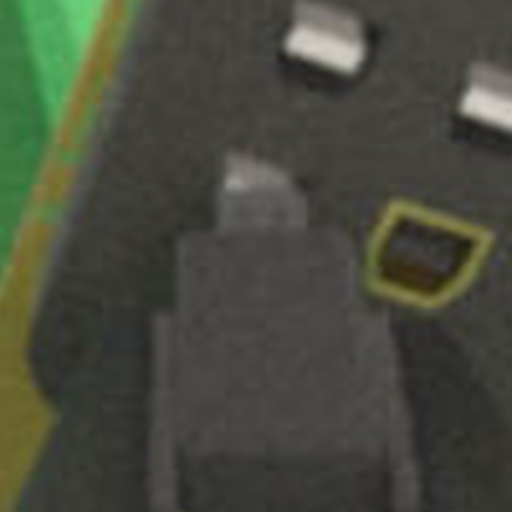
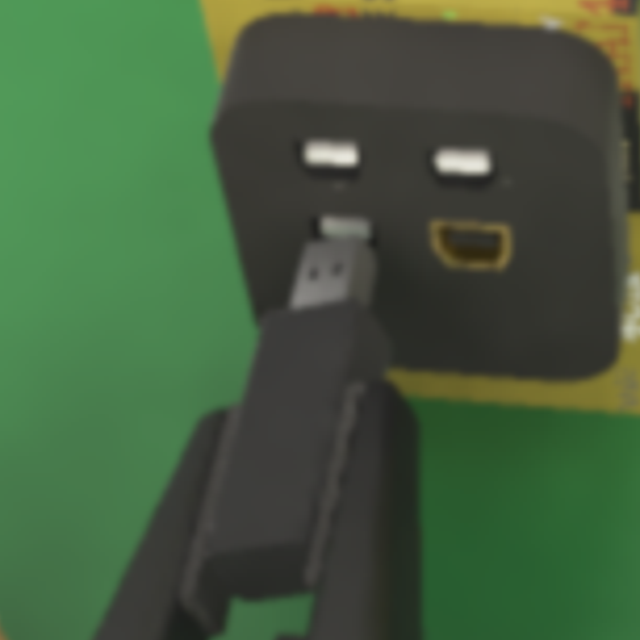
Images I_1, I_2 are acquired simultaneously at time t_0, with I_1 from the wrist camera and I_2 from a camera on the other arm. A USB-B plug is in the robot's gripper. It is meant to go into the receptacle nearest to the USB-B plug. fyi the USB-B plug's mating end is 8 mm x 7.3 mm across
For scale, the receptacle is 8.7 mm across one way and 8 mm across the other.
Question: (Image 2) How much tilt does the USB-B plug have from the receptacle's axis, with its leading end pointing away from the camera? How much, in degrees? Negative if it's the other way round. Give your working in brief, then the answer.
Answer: If it were straight, the USB-B plug would be seen about 57° from end-on
It's seen about 53° from end-on
Its rear end leans 57 - 53 = 4° toward the camera, so its leading end points away from the camera
=> 4
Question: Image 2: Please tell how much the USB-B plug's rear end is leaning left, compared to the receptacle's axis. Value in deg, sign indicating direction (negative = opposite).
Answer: 1
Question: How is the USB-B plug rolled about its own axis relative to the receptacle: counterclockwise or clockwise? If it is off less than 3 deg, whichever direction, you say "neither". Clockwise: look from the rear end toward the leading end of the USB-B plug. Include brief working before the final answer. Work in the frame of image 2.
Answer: Across its leading end, its midline runs from [319, 259] to [372, 249]
Matched to the receptacle, that would run from [316, 252] to [375, 256]
So it's rolled about 21° counterclockwise
=> Counterclockwise
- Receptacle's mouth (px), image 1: [255, 202]
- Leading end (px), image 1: [258, 221]
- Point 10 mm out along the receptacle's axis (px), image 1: [256, 258]
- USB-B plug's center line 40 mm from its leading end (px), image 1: [278, 460]
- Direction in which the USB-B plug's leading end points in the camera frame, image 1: [0.04, -0.54, 0.84]
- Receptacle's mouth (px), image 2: [344, 236]
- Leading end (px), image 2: [345, 254]
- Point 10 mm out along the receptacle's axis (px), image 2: [330, 301]
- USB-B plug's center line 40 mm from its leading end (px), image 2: [283, 522]
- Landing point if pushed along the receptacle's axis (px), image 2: [349, 239]
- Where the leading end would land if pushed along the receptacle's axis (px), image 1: [258, 209]
